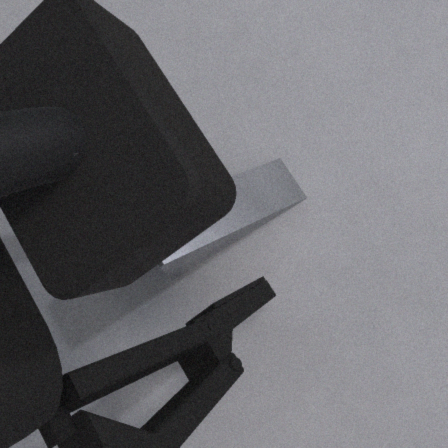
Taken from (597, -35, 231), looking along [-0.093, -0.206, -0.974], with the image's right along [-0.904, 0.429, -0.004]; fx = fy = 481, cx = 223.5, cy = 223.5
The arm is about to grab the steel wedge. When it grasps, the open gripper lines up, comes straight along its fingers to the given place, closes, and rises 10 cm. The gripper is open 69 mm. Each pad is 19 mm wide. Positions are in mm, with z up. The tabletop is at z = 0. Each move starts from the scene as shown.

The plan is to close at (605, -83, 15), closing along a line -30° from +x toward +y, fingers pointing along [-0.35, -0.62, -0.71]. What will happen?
It slips out as the fingers close.

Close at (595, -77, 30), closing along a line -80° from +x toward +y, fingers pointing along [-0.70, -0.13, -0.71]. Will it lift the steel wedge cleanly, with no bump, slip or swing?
Yes
